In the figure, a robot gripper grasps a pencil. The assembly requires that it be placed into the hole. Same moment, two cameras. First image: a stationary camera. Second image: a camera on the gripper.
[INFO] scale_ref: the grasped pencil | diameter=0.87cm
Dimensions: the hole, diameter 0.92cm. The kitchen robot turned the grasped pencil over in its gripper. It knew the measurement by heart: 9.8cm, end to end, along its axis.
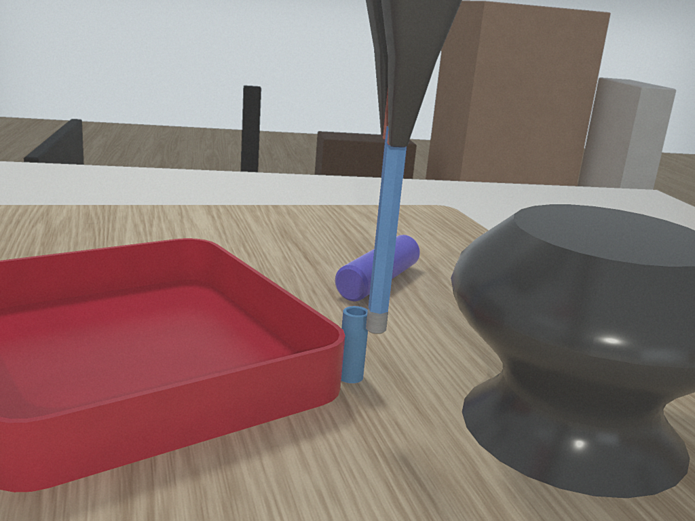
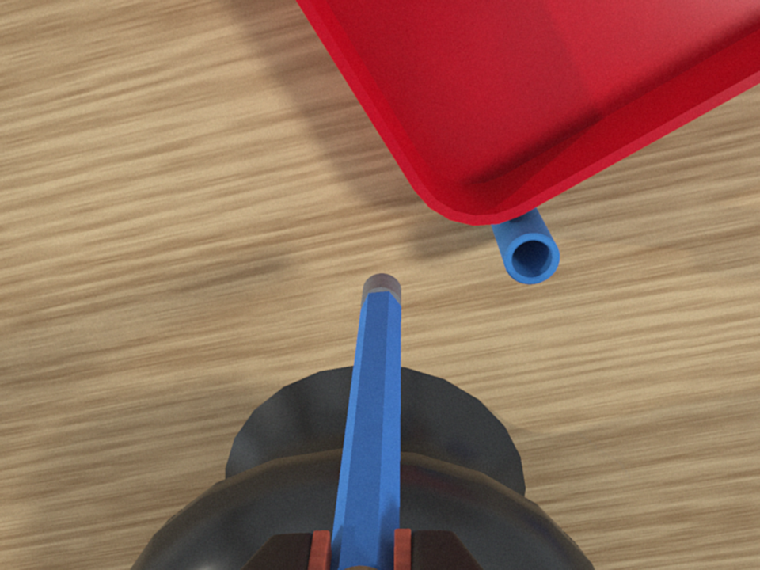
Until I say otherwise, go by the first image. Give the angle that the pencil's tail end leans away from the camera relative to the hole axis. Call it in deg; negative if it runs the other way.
0

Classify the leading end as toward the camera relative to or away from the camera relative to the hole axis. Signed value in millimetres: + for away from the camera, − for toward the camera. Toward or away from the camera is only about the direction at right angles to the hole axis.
-33
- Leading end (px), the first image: (375, 330)
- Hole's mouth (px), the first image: (356, 311)
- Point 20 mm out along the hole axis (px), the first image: (360, 271)
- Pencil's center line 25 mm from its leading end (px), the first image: (381, 275)
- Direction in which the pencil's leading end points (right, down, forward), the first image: [-0.08, 0.94, 0.34]
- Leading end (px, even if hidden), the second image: (382, 289)
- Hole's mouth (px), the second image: (532, 259)
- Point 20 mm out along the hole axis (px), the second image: (547, 296)
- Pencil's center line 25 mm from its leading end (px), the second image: (378, 342)
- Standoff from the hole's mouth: 6 mm
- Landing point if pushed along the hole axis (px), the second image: (382, 278)
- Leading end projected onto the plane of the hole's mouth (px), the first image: (374, 344)

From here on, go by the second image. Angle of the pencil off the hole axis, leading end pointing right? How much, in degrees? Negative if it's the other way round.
0
